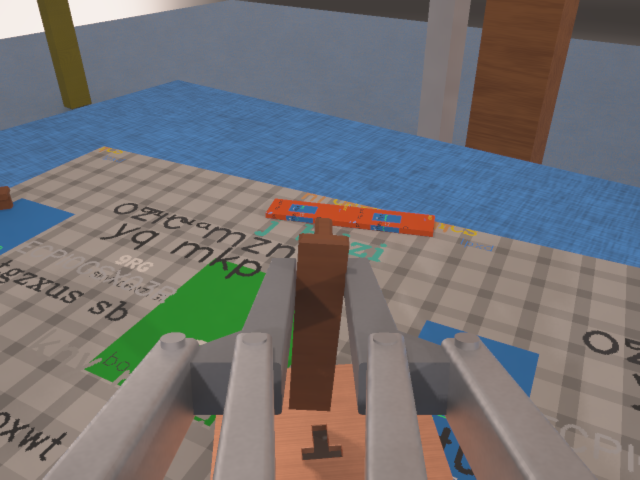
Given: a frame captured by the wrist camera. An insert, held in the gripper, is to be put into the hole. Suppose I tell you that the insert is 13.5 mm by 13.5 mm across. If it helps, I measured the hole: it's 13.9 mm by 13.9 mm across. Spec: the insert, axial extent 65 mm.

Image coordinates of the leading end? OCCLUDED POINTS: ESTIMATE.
(309, 396)

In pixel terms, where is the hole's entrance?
(320, 440)

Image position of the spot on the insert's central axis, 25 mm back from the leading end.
(314, 340)

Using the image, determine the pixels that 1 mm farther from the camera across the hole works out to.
2.4

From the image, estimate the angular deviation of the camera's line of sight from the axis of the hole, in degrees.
38

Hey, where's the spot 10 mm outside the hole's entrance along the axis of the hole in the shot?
(320, 421)

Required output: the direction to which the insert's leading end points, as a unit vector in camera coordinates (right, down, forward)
[-0.07, 0.85, 0.52]

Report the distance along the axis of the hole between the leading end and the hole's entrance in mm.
21 mm

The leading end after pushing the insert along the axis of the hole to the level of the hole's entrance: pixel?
(310, 436)

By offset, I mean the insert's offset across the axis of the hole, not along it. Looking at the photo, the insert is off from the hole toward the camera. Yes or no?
No

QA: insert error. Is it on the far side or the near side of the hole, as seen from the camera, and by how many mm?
Far side, 2 mm

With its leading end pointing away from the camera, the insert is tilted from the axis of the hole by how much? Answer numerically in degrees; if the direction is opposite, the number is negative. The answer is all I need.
-1

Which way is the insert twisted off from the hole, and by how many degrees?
Clockwise, 5°

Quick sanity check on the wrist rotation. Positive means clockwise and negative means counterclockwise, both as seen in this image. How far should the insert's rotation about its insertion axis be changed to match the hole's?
-5°

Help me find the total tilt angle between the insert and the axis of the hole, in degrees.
4
